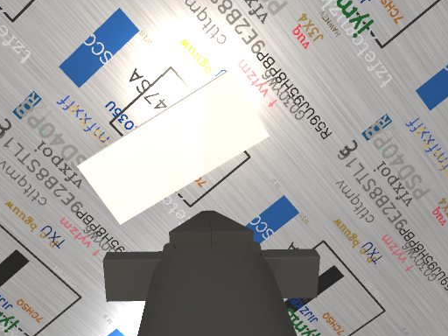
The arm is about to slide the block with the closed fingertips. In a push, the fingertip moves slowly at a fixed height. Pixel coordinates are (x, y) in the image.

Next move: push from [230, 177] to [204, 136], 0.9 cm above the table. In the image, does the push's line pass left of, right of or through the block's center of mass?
Right of it

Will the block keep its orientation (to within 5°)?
No.
